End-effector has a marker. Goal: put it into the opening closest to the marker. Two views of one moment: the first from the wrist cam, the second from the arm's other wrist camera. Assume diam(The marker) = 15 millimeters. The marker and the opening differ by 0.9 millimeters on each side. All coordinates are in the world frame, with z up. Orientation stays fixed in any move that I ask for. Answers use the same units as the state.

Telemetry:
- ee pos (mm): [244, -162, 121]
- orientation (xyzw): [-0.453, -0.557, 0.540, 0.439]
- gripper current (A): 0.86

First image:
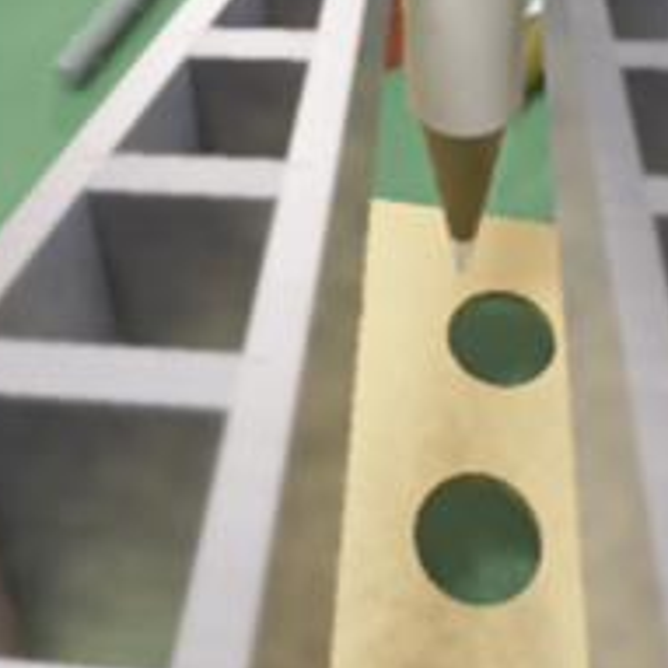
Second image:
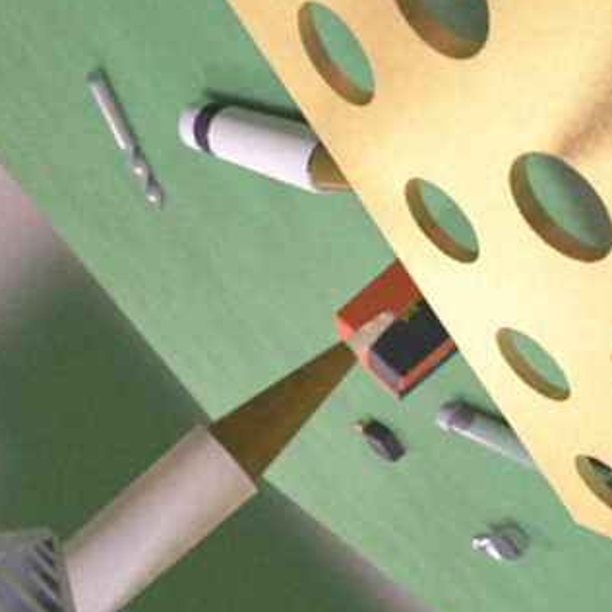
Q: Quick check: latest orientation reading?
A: [-0.453, -0.557, 0.540, 0.439]
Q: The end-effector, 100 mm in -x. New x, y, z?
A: [144, -162, 121]
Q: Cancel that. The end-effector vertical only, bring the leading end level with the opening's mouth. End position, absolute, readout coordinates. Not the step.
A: [244, -162, 107]
